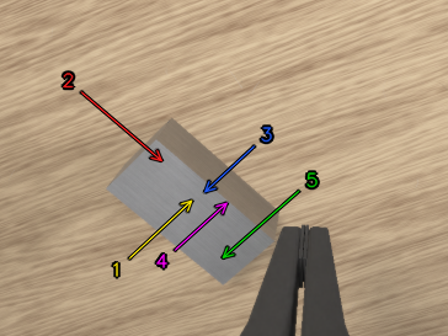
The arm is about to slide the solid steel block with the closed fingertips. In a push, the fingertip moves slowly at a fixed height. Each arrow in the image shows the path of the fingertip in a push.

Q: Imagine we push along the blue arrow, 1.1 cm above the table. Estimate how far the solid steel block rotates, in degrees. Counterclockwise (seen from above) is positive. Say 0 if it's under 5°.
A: 0
